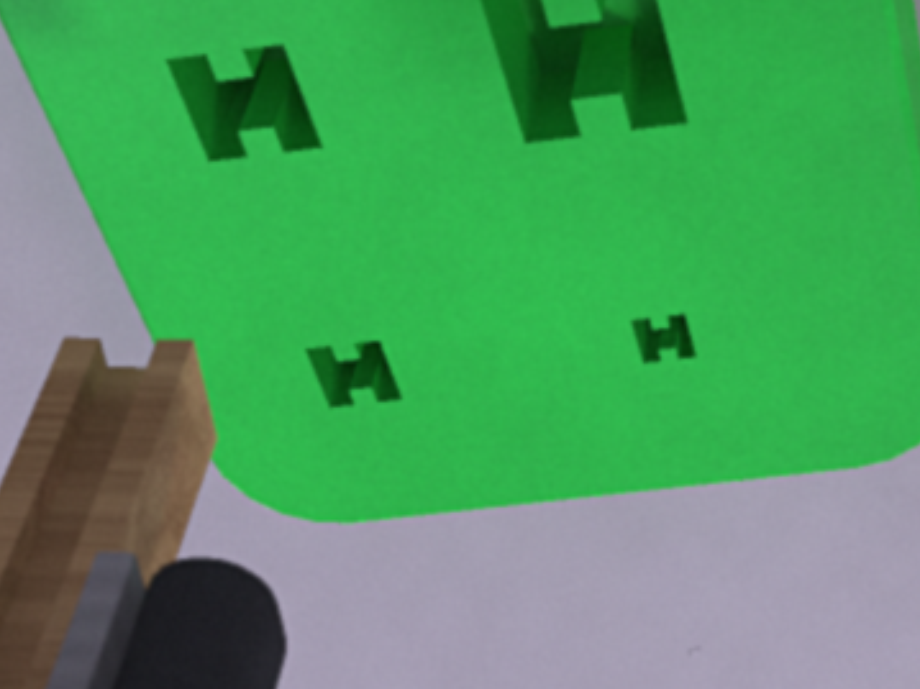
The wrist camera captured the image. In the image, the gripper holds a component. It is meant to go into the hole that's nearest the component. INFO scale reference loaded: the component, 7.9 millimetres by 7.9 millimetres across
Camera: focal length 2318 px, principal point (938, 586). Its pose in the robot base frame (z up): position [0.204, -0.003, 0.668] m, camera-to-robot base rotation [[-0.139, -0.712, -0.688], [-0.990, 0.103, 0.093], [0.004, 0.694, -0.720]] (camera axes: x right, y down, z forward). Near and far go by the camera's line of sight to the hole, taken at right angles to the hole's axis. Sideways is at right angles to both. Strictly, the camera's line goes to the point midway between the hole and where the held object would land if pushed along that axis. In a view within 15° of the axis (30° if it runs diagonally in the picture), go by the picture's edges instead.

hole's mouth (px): (245, 104)
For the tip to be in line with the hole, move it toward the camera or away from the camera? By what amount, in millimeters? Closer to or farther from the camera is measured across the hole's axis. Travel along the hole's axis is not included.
toward, 0.5 mm
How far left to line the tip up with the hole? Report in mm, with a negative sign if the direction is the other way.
0.4
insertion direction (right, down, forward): [0.00, -0.69, 0.72]
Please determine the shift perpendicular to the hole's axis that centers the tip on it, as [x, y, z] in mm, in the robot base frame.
[0.6, 0.0, 0.0]
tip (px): (142, 386)
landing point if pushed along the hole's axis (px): (248, 111)
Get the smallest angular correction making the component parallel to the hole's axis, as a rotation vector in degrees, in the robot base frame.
[0, 0, 0]
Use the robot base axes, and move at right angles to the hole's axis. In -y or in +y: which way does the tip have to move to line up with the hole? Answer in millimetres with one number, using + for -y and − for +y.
0.0
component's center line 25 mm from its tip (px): (31, 676)
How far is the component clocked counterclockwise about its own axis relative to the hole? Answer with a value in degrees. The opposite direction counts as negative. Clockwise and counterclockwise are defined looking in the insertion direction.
-10
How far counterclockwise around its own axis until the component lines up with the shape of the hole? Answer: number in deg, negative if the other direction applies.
10
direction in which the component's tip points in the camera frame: [0.00, -0.69, 0.72]
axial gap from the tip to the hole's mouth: 31.4 mm
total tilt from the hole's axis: 0°
